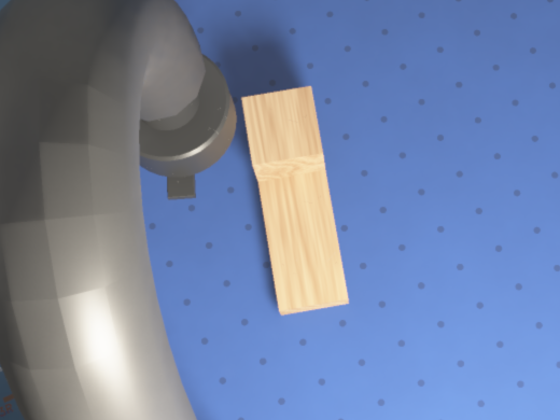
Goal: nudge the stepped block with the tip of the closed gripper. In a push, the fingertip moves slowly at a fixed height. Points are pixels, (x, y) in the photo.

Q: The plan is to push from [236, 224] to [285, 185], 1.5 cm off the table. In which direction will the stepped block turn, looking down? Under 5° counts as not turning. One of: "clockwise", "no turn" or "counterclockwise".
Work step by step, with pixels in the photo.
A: In the photo, it goes mostly right.
The center of mass is at [291, 177].
The push's line passes through the center of mass.
Pushing right, through the center of mass, slides it with almost no turn.
Answer: no turn
